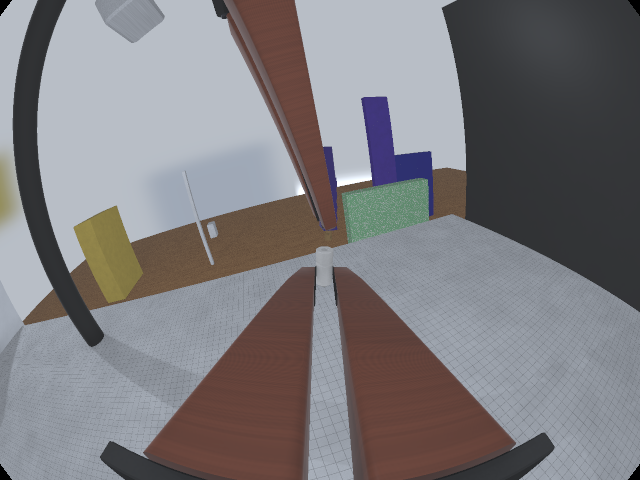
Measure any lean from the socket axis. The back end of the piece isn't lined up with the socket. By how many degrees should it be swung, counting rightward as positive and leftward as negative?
+3.0°
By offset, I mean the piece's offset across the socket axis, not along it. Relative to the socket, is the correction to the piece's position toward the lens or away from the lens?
Away from the lens
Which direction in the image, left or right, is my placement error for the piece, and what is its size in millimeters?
Right, 1.7 mm
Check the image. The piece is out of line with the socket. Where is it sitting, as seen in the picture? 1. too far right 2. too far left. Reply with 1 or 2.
1
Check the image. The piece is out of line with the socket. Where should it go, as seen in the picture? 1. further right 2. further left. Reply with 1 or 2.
2
